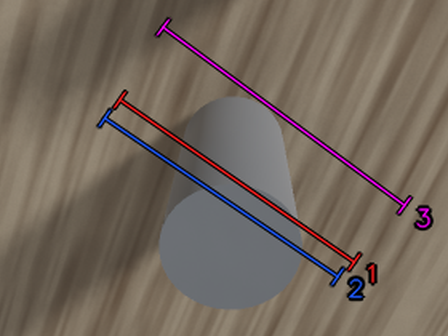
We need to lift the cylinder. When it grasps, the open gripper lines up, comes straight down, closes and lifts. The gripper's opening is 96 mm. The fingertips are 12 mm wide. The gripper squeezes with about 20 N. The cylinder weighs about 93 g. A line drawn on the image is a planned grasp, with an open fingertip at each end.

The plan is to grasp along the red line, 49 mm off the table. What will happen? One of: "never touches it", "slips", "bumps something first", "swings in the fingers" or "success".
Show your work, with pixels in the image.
Open fingertips: (119, 99) and (354, 262)
Way in: clear.
The fingers overlap it by 34 mm from their tips.
Width at the pads: 39 mm
Once gripped, the pads press on it head-on.
Weight: about 93 g
Center of mass: (232, 187), 6 mm horizontally from the middle of where it's gripped
The pads can hold that.
Answer: success
